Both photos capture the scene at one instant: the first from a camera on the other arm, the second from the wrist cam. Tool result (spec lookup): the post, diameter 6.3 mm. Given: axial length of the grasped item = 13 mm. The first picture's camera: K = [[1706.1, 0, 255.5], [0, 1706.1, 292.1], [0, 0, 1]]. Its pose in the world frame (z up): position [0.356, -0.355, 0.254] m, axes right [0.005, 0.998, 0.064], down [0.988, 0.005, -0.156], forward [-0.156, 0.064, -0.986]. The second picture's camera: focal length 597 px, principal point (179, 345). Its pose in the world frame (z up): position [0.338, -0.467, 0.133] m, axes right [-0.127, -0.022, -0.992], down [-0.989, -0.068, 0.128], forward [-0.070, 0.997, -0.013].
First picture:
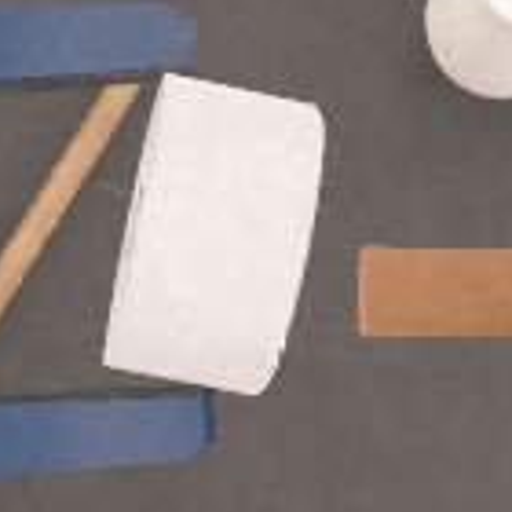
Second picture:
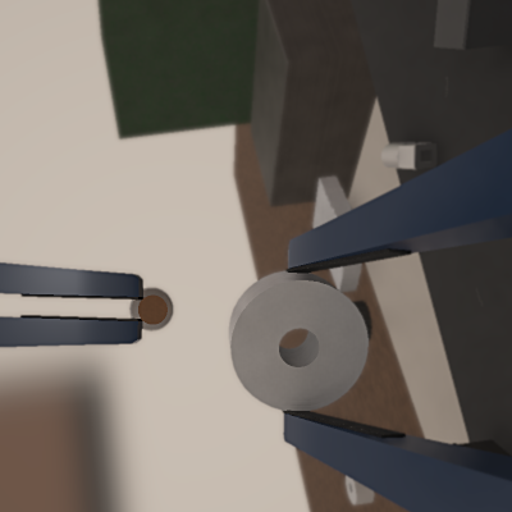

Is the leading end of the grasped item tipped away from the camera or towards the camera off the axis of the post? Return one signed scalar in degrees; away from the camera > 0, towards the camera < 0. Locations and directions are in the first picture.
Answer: 5

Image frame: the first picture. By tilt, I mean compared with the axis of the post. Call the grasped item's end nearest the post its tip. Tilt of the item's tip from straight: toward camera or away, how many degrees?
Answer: Away, 5°

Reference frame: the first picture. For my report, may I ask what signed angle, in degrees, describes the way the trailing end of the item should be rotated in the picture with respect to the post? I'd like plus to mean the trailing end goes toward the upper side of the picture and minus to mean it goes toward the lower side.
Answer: -12°

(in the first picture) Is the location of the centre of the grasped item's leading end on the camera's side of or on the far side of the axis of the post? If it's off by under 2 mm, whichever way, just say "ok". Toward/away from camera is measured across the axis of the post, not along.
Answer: Far side

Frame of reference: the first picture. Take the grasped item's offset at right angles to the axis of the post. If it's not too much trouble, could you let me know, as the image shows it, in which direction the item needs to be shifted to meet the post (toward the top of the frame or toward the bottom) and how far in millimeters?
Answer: Toward the bottom of the frame, 3 mm
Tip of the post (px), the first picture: (362, 292)
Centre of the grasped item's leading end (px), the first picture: (286, 251)
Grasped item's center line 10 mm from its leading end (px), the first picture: (173, 227)
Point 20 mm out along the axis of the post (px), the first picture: (76, 292)
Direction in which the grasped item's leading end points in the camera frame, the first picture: [0.97, 0.20, 0.13]
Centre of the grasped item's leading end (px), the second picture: (289, 331)
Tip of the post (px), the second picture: (152, 309)
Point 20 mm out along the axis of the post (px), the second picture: (153, 310)
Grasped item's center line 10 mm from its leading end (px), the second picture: (296, 343)
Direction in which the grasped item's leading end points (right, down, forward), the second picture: [0.05, -0.26, 0.96]
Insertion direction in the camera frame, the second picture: [-0.05, -0.06, 1.00]
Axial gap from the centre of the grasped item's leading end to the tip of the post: 4 mm
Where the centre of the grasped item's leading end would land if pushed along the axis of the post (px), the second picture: (285, 330)
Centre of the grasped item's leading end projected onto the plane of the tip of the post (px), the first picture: (330, 251)

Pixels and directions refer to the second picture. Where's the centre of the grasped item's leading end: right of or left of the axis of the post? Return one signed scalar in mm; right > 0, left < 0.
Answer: 29

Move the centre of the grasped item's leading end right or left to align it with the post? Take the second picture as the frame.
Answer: Left
